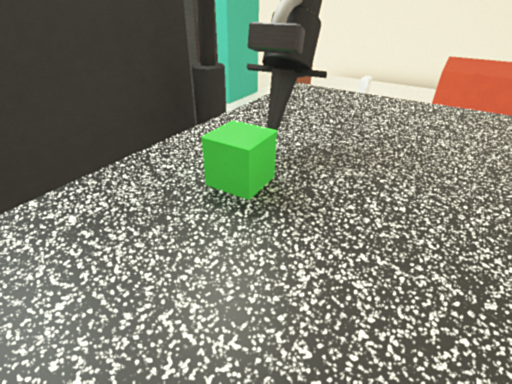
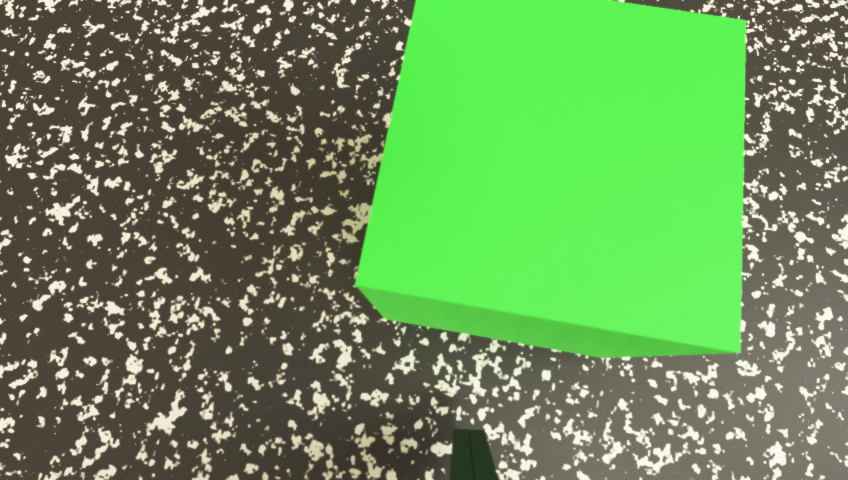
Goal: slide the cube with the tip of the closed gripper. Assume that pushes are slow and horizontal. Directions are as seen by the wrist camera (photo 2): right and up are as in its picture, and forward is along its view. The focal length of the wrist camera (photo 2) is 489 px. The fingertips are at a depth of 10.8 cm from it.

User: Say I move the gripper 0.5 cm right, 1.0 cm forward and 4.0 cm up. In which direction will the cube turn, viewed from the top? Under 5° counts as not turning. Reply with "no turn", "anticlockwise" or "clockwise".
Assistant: clockwise

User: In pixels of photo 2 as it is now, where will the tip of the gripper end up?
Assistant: (482, 261)

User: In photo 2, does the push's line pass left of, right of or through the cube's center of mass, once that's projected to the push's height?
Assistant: Left of it

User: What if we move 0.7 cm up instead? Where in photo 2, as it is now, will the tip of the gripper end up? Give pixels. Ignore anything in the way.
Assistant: (466, 413)
